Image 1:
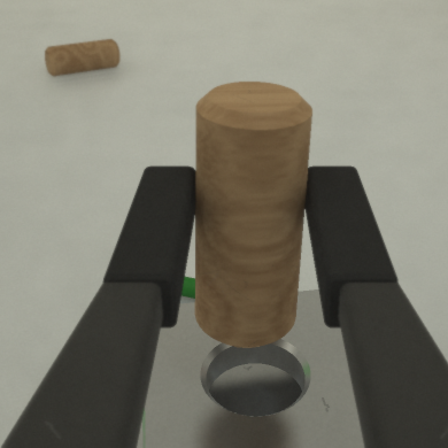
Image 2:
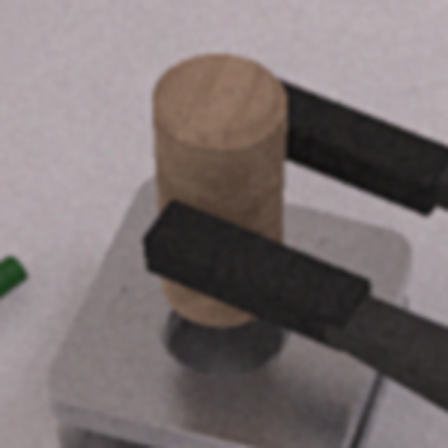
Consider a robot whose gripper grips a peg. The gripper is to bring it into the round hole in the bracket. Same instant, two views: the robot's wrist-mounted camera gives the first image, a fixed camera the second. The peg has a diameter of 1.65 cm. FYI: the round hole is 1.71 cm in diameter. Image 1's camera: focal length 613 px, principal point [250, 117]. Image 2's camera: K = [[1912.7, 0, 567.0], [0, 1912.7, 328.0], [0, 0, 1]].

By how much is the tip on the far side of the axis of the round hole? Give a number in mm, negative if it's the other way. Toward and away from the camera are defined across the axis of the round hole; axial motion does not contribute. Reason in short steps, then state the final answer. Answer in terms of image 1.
Image 1: tip at [245, 319], round hole at [255, 371]
Image 2: tip at [222, 286], round hole at [225, 324]
Let g be the gap along the axis, d the offset away from image 1's camera, and s the offset to the right in image 1
s ≈ -1.7 mm
In image 1 it looks 8.0 mm out along the axis: 0.73 g + 0.68 d + 0.01 s = 8.0
In image 2 it looks -0.2 mm across the axis (right is positive): -0.85 d + 0.53 s = -0.2
Solving: g = 11.8 mm, d = -0.8 mm
Answer: -0.8
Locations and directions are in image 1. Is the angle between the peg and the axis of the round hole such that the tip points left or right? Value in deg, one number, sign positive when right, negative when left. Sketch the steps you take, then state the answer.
Tip at [245, 319]
30 mm back along its center line: [252, 153]
If it were straight, that would be at [244, 152]
The difference has a component of 7.8 px right
At about 6.82 px/mm, that's 7.8 / 6.82 = 1.1 mm
Its top leans asin(1.1 / 30) = 2° that way, so its tip points left
Answer: -2
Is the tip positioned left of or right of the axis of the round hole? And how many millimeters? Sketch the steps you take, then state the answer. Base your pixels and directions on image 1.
Tip at [245, 319], round hole at [255, 371]
Gap along the axis ≈ 11.8 mm
Pushed straight in, it lands at [245, 375]
Its miss has a component of 10.1 px left
Scale that way ≈ 5.82 px/mm
Offset = 10.1 / 5.82 = 1.7 mm
Answer: 1.7 mm left
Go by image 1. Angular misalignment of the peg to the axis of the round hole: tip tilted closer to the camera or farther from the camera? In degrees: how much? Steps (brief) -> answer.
Tip at [245, 319]
30 mm back along its center line: [252, 153]
If it were straight, that would be at [244, 152]
The difference has a component of 1.2 px closer to the camera
At about 2.77 px/mm, that's 1.2 / 2.77 = 0.4 mm
Its top leans asin(0.4 / 30) = 1° that way, so its tip points farther from the camera
Answer: 1 degree farther
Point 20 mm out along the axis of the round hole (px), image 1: [255, 273]
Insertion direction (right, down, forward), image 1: [0.00, 0.94, 0.35]
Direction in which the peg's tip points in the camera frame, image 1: [-0.04, 0.93, 0.37]
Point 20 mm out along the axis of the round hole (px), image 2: [220, 239]
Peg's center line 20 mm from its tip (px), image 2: [220, 192]
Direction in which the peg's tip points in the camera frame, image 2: [-0.13, 0.60, 0.79]
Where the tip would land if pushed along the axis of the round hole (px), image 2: [225, 335]
